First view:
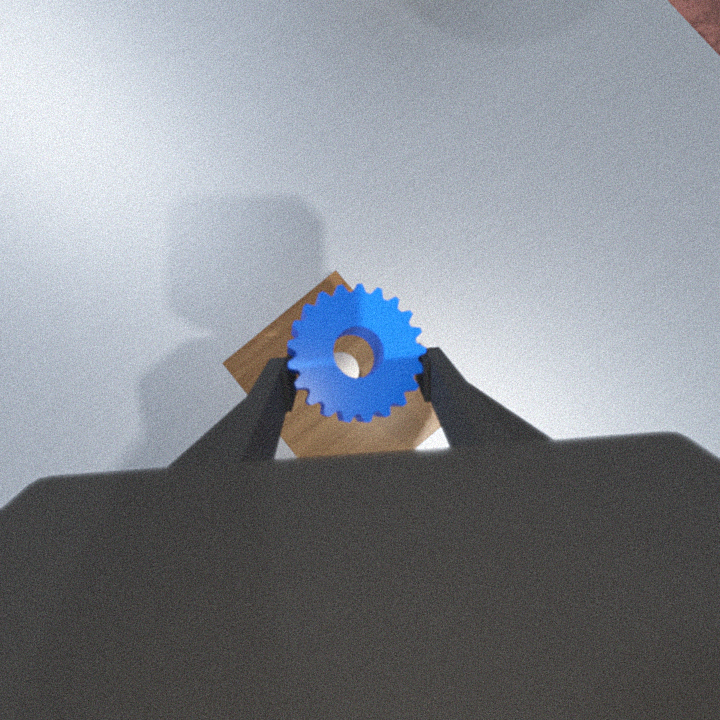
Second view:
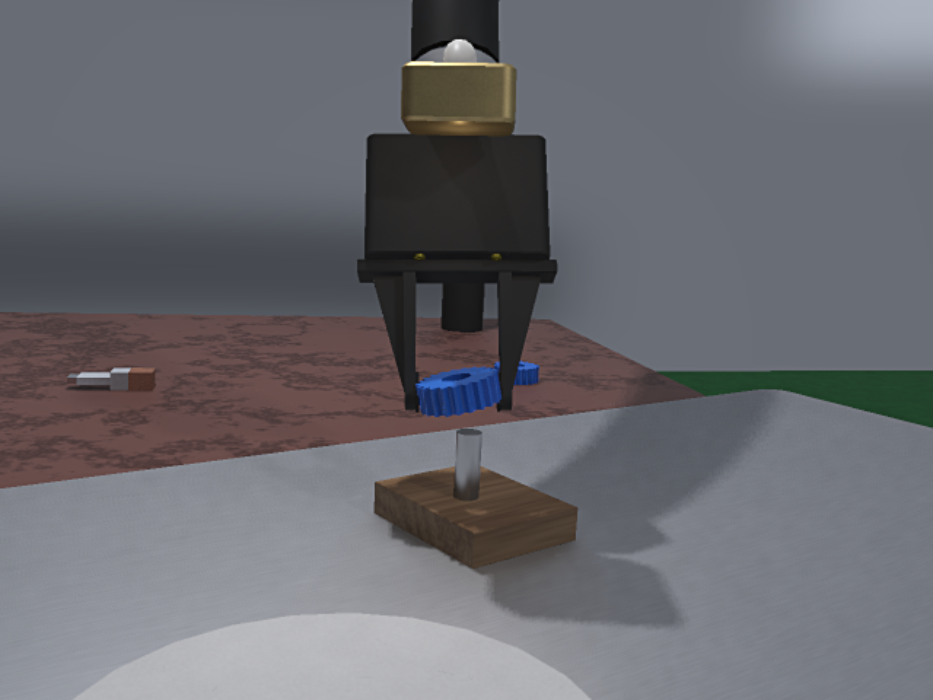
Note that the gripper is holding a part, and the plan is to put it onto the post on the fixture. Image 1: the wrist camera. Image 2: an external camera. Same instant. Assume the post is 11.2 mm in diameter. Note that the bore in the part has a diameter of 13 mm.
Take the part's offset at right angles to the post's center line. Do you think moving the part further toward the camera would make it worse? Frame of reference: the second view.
Yes
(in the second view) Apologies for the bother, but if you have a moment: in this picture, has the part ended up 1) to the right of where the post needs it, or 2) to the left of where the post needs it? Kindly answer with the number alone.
2
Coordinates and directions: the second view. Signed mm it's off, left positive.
4.1 mm
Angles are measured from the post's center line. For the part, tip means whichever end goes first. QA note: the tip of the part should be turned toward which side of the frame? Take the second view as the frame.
Left
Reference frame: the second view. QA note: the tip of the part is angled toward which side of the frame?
Right
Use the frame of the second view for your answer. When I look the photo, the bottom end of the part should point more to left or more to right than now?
left
